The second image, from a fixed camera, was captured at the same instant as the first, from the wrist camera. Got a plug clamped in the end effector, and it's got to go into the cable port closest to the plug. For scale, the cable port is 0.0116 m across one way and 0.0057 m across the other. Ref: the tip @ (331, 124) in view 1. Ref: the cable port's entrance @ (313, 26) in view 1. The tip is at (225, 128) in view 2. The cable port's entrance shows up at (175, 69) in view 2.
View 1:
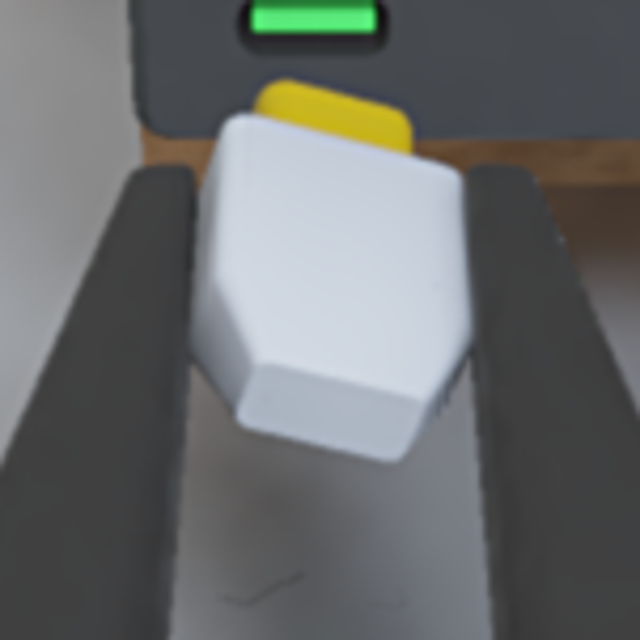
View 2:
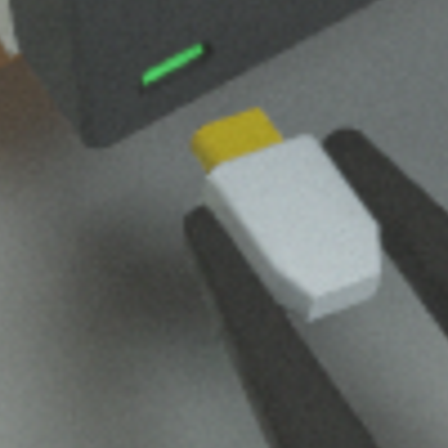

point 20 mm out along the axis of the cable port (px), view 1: (311, 185)
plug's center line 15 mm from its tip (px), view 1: (331, 256)
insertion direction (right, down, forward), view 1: [0.00, -0.51, 0.86]
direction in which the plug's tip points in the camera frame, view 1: [0.00, -0.52, 0.86]
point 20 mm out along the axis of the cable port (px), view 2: (253, 179)
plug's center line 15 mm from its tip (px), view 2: (284, 212)
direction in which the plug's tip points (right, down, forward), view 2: [-0.52, -0.66, 0.54]
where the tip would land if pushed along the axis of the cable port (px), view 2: (184, 70)
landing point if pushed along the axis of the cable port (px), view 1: (331, 43)
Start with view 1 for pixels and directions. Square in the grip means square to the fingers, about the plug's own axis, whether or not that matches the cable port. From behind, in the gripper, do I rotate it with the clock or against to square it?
against
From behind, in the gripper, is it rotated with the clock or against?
with
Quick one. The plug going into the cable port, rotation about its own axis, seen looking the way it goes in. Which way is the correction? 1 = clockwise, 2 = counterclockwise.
2
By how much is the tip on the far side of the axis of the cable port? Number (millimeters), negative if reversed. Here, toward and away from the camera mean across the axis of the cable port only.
1.5
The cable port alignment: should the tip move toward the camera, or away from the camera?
toward
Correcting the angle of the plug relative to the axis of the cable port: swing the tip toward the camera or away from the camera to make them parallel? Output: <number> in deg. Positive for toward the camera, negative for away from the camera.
0
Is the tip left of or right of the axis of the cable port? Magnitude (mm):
1.4 mm right
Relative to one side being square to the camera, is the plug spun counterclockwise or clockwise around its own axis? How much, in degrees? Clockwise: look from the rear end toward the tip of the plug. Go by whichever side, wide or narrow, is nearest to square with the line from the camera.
18° clockwise
